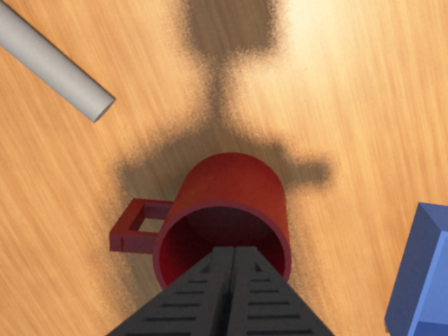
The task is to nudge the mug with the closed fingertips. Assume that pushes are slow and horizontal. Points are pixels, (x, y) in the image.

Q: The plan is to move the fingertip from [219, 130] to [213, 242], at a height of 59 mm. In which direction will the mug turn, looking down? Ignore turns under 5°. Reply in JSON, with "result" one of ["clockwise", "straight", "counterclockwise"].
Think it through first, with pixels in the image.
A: In the image, it goes mostly down.
The center of mass is at [219, 224]. Projected to the push's height, it's at [216, 240].
The push's line passes through the center of mass.
Pushing down, through the center of mass, slides it with almost no turn.
Answer: {"result": "straight"}
